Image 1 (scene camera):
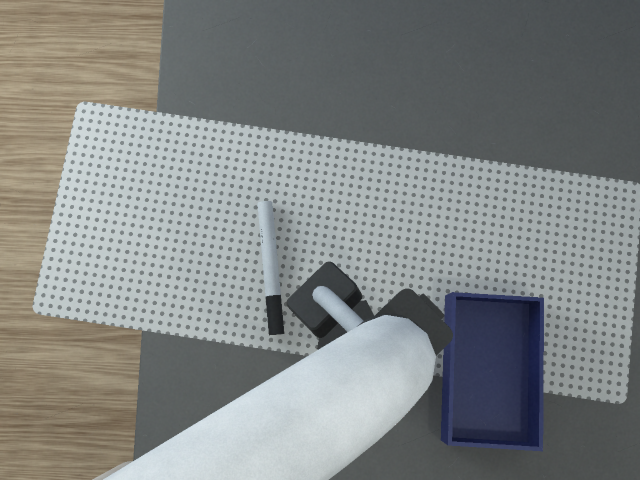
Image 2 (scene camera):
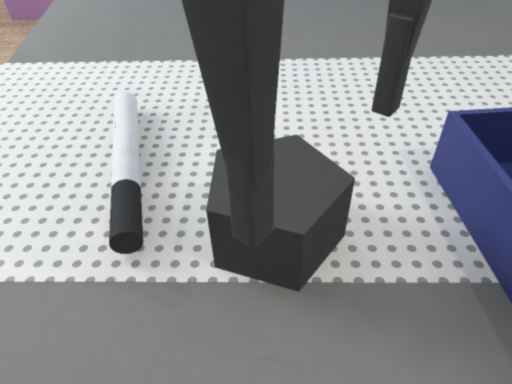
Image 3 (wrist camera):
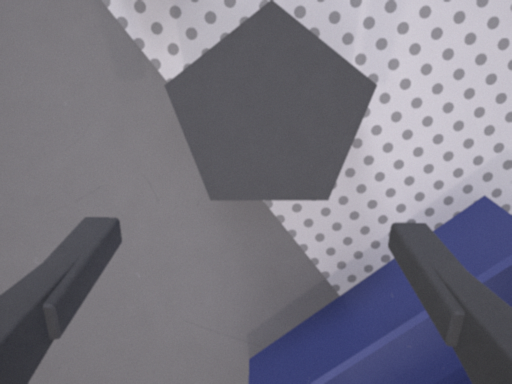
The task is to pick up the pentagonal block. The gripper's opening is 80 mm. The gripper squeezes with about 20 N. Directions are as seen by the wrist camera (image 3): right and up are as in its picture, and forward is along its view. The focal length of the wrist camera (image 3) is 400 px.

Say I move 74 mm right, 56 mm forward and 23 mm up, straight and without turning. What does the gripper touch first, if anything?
The pentagonal block

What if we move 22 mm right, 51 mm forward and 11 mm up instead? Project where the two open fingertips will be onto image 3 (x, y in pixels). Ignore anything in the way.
[212, 194] and [399, 197]

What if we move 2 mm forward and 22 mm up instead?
[123, 156] and [386, 161]

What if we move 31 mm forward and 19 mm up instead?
[149, 172] and [361, 176]

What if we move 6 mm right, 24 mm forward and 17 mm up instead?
[159, 176] and [382, 180]
